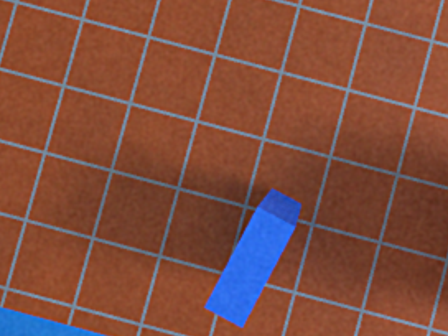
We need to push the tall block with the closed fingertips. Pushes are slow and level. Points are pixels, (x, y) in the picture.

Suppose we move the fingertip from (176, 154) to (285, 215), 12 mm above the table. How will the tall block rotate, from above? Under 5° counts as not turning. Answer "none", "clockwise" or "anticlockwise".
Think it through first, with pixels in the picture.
In the picture, it goes mostly right.
The center of mass is at (259, 249). Projected to the push's height, it's at (264, 238).
The push's line passes above the center of mass.
Pushing right, above the center of mass, turns it clockwise.
Answer: clockwise
